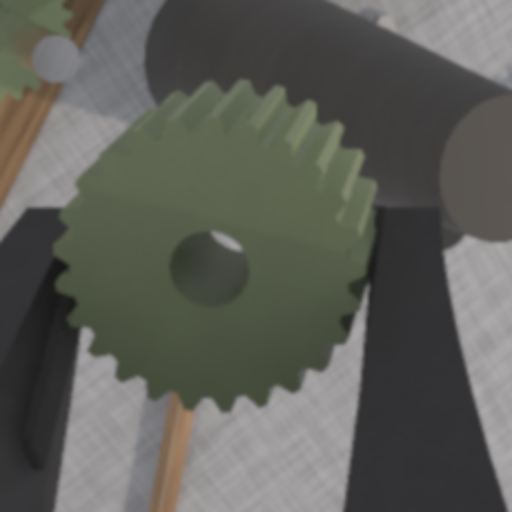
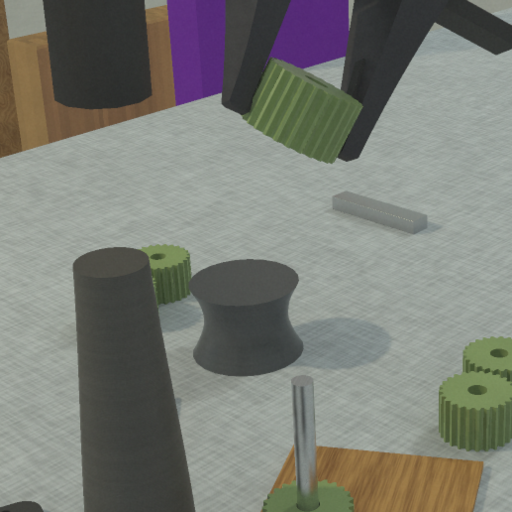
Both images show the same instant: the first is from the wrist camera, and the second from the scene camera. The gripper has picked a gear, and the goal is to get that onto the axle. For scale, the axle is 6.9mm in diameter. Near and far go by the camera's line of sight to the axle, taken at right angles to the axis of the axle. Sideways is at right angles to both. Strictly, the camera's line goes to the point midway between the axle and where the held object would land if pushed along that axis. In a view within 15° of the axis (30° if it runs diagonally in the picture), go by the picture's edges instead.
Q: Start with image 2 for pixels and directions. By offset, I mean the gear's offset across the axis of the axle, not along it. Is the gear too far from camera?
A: Yes
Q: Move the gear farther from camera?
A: No
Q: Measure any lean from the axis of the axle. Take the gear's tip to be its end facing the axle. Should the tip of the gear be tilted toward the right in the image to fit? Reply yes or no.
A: yes
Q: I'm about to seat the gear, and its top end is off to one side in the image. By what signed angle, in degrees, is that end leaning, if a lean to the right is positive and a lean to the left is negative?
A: 29°
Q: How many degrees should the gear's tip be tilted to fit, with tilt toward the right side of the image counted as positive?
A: 29°
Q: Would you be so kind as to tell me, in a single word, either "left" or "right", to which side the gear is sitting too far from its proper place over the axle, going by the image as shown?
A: left
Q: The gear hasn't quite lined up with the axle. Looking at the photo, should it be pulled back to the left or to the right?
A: It should be pulled back to the right.
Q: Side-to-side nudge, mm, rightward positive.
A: 0.8 mm
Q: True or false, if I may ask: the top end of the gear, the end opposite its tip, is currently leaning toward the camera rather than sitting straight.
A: False
